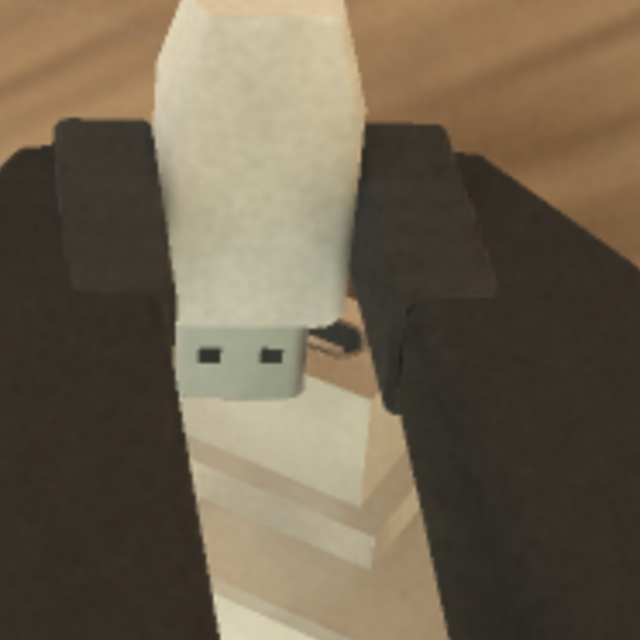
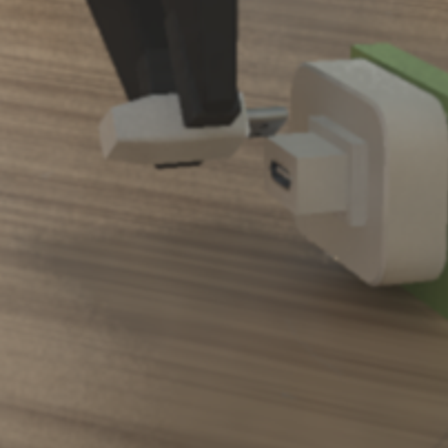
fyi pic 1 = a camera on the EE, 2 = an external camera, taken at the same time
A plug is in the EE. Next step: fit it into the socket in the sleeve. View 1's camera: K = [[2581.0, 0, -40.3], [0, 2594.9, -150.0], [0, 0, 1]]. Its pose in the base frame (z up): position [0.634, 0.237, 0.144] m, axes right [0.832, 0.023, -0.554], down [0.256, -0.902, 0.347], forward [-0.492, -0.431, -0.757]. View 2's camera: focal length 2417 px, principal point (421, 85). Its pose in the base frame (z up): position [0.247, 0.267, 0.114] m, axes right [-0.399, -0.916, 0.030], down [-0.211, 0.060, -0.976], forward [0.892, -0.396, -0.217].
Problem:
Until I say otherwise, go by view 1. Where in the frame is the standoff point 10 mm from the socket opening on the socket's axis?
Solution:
(308, 186)
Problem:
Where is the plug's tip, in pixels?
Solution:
(234, 388)
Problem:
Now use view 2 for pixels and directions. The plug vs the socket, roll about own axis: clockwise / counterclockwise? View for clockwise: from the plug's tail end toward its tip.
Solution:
counterclockwise
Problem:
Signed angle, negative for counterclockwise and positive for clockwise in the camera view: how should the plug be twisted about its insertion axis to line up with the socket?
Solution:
34°
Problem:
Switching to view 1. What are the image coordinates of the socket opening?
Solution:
(295, 322)
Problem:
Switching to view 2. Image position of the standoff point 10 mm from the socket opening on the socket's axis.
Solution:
(217, 179)
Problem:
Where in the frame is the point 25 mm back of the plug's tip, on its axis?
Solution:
(120, 132)
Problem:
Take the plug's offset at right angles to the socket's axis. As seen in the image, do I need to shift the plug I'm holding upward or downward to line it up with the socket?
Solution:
downward
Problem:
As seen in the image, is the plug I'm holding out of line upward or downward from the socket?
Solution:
upward
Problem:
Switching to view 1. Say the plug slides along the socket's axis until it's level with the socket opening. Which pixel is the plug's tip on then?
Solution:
(234, 390)
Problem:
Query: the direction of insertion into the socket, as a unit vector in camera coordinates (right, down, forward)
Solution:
[-0.02, 0.90, 0.43]
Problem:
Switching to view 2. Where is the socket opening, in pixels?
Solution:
(280, 174)
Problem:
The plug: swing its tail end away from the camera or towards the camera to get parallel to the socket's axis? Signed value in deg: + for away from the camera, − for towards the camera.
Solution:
0
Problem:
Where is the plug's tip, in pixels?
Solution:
(280, 121)
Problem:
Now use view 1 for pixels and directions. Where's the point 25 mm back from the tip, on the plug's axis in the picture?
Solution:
(265, 21)
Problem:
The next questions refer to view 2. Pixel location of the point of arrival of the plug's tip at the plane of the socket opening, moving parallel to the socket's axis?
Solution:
(280, 121)
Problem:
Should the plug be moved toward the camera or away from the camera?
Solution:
away from the camera
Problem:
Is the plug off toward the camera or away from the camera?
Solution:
toward the camera
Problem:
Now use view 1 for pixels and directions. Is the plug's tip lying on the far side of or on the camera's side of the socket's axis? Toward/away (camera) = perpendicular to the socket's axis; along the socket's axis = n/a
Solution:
camera's side
